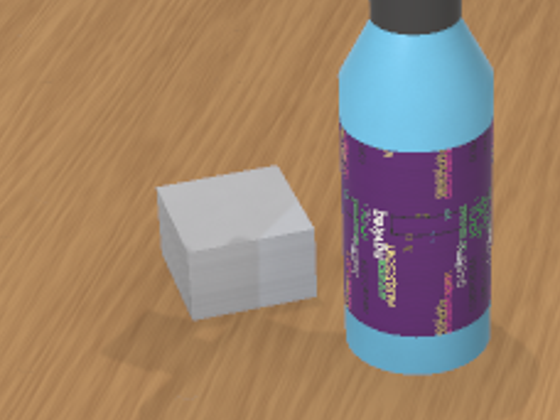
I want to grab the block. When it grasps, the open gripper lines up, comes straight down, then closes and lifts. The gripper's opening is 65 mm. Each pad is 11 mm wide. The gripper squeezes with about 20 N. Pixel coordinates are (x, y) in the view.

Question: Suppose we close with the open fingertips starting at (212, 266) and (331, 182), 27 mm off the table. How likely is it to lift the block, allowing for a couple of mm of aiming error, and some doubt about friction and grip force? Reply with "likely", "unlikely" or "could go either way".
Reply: unlikely
